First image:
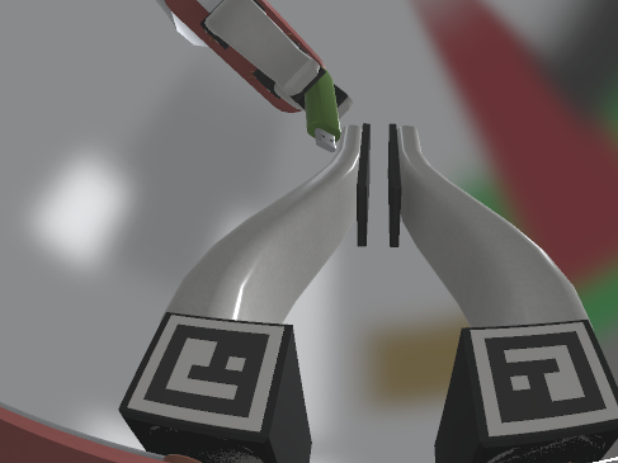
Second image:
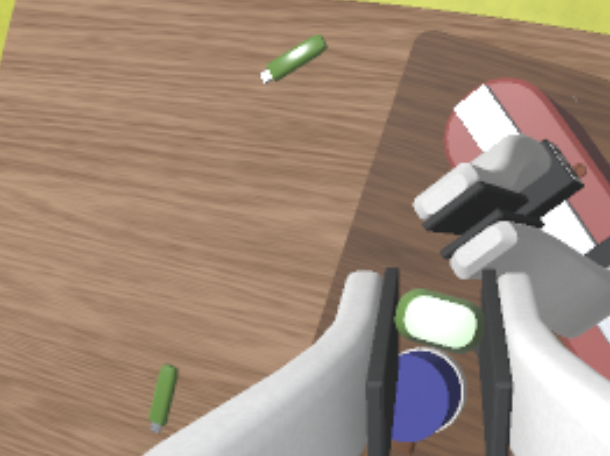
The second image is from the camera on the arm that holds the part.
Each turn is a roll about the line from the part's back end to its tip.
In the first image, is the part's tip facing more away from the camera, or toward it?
toward

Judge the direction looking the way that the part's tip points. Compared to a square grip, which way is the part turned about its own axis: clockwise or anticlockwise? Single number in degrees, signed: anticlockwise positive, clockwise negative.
-14.6

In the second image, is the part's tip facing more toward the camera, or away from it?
away
